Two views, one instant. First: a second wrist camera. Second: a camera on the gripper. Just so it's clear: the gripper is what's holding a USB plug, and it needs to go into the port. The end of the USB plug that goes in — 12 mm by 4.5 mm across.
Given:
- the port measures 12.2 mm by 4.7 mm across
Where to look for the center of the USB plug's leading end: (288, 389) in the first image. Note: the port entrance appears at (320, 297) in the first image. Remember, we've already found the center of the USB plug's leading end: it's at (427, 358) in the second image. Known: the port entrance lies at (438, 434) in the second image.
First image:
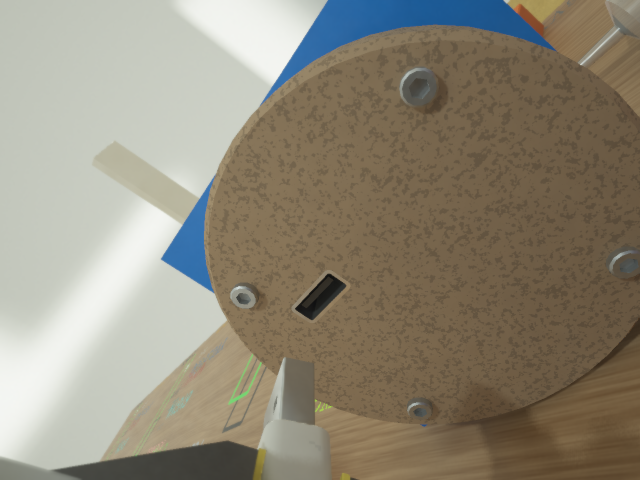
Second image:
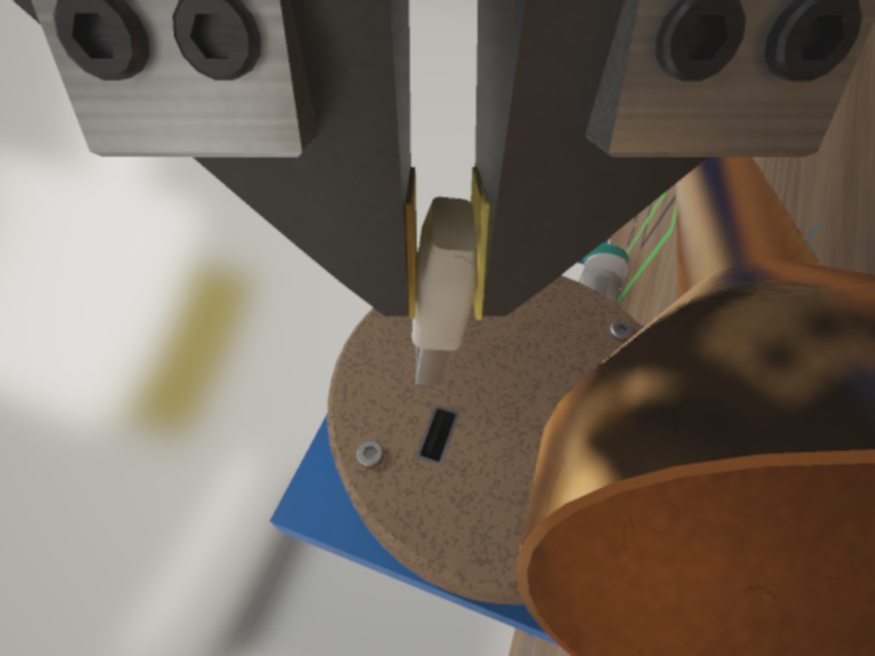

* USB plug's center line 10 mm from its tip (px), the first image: (285, 449)
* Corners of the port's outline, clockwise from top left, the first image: (328, 272), (347, 285), (312, 320), (294, 309)
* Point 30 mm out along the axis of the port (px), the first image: (295, 420)
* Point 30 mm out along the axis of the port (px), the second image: (440, 366)
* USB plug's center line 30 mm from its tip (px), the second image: (452, 226)
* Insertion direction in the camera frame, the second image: [-0.01, 0.60, 0.80]
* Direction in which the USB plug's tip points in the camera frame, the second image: [-0.13, 0.66, 0.74]
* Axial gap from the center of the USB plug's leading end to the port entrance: 27.7 mm
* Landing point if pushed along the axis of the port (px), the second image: (428, 421)
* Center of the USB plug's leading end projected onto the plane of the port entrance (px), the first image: (313, 282)
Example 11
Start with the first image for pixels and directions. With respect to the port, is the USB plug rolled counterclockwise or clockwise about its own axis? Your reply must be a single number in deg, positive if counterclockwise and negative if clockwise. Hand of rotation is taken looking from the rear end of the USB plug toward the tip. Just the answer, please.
20
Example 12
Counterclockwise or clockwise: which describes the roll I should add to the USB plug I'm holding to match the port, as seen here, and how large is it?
Clockwise, 20°.
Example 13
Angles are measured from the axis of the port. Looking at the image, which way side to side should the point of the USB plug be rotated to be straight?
Right
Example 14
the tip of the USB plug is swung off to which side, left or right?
left
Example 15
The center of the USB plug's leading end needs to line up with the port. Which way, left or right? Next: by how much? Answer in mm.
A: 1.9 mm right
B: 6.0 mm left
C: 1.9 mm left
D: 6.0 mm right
A
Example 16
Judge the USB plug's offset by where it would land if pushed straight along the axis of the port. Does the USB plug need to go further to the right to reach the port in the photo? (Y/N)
Y
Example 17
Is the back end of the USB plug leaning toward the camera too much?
Yes
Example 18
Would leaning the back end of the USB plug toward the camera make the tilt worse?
Yes
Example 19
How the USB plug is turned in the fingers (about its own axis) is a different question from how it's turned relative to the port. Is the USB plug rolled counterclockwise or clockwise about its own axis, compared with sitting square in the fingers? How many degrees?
0°
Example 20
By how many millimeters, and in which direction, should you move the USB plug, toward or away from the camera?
3.3 mm away from the camera
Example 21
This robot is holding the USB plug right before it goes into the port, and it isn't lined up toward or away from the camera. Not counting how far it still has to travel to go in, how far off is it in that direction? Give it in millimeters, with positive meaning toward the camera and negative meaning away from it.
+3.3 mm
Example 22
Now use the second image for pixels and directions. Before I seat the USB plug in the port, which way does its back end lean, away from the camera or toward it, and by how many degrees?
Away from the camera, by 5 degrees.
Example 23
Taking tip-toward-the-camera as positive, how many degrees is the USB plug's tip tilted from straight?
5 degrees
